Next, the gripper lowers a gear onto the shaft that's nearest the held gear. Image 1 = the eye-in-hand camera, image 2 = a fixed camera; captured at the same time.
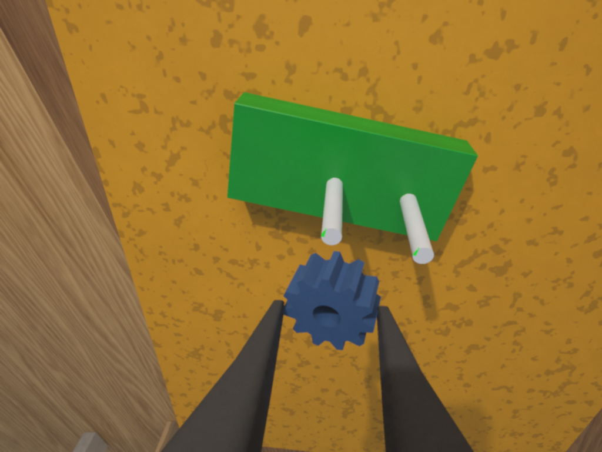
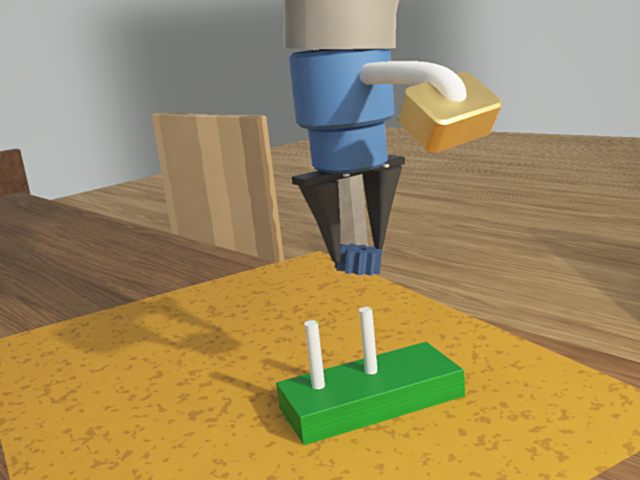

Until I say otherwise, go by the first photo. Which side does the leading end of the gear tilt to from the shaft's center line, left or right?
Right
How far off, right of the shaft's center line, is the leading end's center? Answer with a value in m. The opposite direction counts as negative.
0.004
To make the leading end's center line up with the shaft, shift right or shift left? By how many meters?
0.004 m left
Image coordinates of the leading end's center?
(337, 286)
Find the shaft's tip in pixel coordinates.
(331, 236)
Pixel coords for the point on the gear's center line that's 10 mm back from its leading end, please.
(331, 303)
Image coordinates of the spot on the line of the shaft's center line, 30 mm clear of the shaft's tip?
(328, 278)
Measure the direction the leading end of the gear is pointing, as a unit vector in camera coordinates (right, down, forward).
[0.30, -0.52, 0.80]
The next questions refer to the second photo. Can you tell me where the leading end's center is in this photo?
(357, 270)
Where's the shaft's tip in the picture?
(365, 309)
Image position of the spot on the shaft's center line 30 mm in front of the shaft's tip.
(362, 273)
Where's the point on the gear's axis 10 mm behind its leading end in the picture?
(358, 257)
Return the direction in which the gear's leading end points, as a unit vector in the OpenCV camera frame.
[-0.09, 0.98, 0.18]
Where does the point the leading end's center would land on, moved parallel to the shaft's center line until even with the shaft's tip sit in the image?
(361, 310)
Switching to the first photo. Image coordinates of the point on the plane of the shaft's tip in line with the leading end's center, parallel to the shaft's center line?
(338, 238)
